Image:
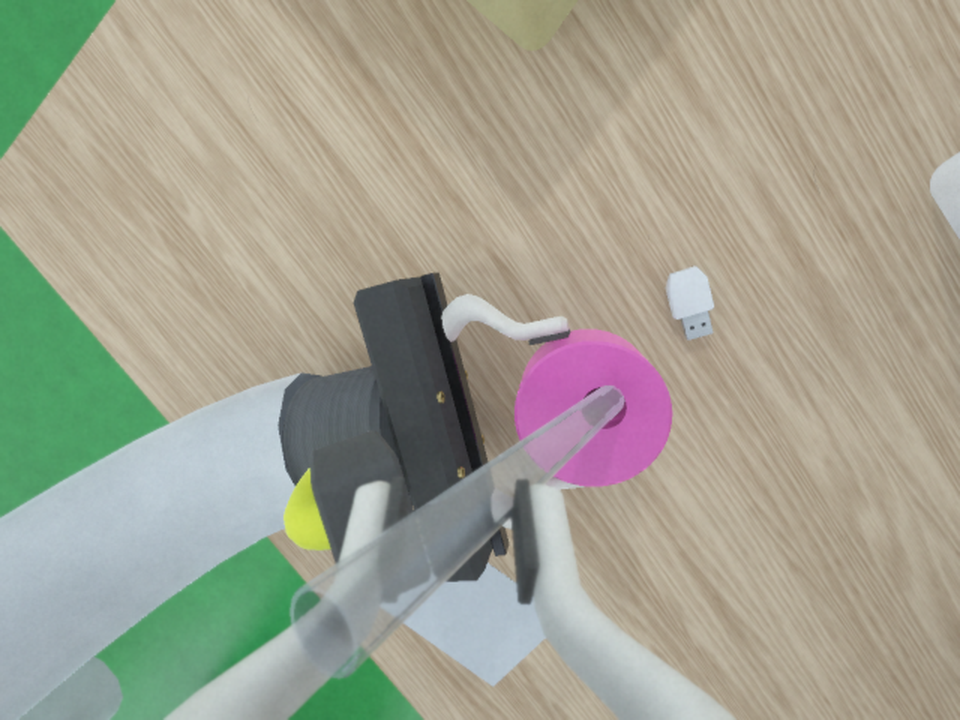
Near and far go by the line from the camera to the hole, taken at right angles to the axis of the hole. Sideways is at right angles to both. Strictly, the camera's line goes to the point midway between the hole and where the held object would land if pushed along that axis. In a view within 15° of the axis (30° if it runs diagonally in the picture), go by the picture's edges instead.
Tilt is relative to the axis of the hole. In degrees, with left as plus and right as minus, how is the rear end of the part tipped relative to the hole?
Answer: +17°
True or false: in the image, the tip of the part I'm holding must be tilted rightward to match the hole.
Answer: False
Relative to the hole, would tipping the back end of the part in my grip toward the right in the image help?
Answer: Yes
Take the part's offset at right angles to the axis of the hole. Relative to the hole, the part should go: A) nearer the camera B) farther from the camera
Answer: B
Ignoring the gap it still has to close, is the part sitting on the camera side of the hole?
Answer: Yes
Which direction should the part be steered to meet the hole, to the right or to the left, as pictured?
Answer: It should be steered to the left.
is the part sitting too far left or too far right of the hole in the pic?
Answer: too far right
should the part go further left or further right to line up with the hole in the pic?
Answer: further left
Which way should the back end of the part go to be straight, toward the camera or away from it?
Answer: Away from the camera, by 11°.
